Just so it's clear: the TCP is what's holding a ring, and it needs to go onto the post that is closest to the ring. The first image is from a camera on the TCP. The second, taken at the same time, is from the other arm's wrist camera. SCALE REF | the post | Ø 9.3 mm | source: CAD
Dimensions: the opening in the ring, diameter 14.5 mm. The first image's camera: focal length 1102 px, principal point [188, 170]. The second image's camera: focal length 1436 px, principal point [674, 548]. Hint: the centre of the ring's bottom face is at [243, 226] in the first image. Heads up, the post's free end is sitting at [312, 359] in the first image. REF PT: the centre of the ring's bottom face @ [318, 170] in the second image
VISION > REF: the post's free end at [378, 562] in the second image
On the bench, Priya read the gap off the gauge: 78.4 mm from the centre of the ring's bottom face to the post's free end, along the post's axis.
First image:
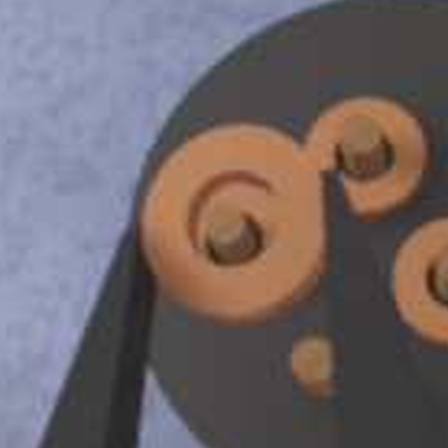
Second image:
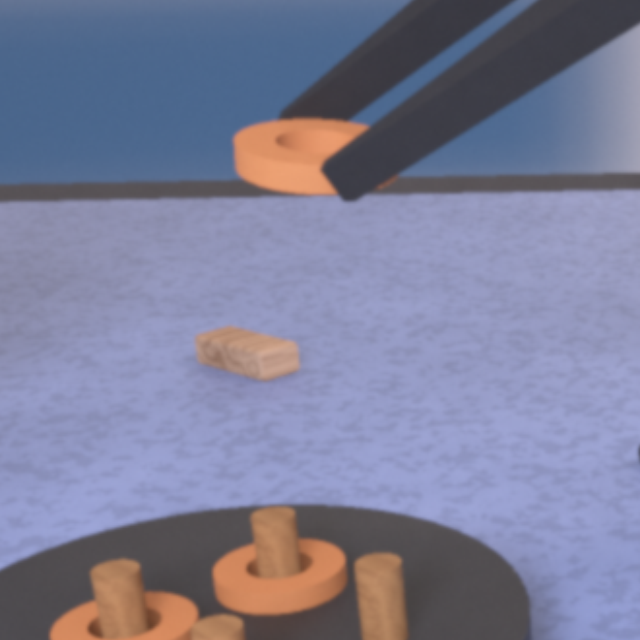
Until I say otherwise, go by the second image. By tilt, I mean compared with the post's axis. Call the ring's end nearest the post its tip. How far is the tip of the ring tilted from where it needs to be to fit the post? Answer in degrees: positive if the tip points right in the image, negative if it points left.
-4°
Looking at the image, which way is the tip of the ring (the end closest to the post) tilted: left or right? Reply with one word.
left
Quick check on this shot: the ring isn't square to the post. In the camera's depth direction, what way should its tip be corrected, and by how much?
Toward the camera, 7°
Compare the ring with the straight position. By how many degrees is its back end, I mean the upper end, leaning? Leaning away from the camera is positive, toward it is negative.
-7°
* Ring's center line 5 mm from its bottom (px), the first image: [232, 218]
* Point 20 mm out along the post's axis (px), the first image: [300, 338]
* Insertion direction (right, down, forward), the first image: [0.23, 0.36, 0.90]
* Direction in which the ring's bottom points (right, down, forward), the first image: [0.35, 0.29, 0.89]
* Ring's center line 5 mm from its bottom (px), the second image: [317, 142]
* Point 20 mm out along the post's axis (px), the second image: [368, 471]
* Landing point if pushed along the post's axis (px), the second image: [360, 566]
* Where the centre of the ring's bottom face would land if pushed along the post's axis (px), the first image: [310, 342]
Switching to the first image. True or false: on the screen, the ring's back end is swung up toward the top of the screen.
False
